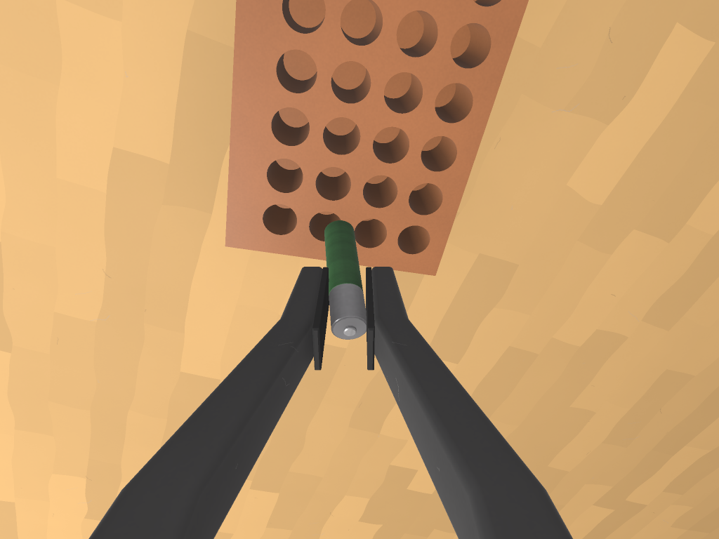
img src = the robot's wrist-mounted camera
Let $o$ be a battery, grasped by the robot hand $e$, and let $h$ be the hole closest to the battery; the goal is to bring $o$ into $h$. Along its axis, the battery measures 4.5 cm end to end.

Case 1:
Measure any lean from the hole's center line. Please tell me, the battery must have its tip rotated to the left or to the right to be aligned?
To the right.
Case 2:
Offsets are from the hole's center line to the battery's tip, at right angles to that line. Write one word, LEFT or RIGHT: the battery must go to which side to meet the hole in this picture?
LEFT
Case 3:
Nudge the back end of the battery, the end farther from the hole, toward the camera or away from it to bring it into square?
Toward the camera
